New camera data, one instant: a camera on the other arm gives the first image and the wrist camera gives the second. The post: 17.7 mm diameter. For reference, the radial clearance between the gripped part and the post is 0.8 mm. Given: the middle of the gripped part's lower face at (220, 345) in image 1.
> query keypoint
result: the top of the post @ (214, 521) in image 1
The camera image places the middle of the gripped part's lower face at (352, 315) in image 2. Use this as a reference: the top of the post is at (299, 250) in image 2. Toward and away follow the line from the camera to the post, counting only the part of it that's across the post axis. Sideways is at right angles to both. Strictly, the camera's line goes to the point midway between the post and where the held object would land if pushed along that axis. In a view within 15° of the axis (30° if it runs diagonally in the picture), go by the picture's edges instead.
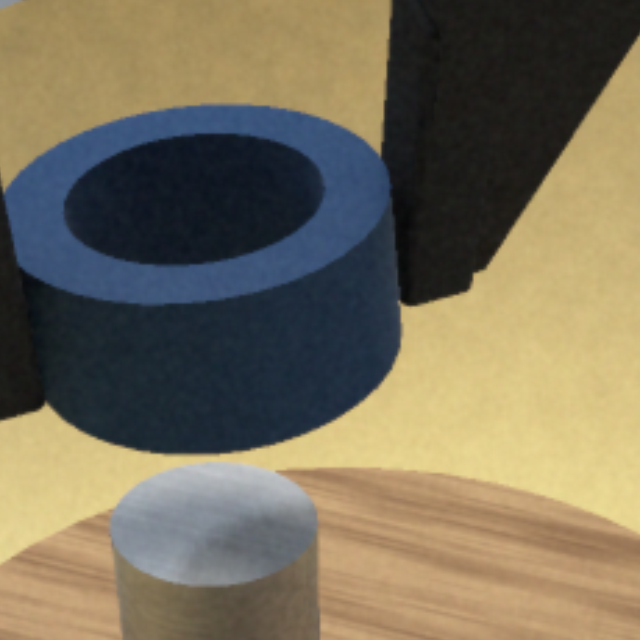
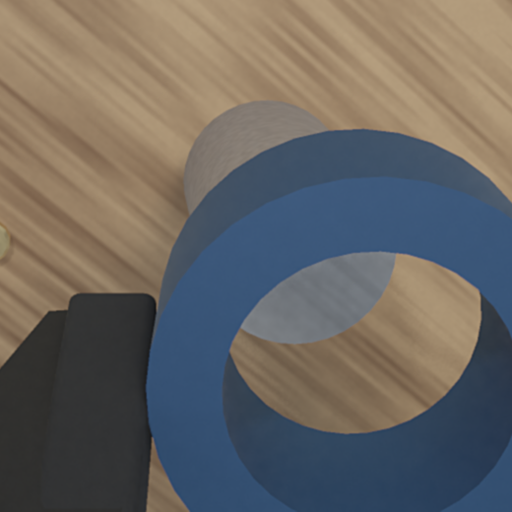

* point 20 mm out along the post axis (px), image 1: (201, 317)
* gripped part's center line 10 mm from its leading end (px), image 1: (201, 234)
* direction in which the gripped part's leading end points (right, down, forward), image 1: [0.02, 0.72, 0.70]
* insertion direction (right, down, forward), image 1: [-0.06, 0.75, 0.65]
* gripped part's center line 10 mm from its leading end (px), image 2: (366, 372)
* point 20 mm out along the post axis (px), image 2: (341, 335)
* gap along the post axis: 17 mm
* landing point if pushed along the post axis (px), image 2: (315, 246)
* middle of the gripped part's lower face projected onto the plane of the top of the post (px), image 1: (229, 515)
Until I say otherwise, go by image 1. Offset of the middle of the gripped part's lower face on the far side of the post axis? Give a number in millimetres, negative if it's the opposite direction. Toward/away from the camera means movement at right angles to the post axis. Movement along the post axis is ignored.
1
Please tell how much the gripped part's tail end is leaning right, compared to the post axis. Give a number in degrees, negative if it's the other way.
-5
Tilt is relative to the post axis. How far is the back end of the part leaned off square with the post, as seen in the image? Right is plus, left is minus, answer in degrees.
-5°
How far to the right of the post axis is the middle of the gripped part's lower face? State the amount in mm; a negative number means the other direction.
1
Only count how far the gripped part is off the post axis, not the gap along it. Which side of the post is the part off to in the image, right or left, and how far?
Right, 1 mm
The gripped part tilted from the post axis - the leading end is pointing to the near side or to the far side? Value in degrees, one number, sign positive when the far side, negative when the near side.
2
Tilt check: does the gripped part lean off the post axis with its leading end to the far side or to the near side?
far side
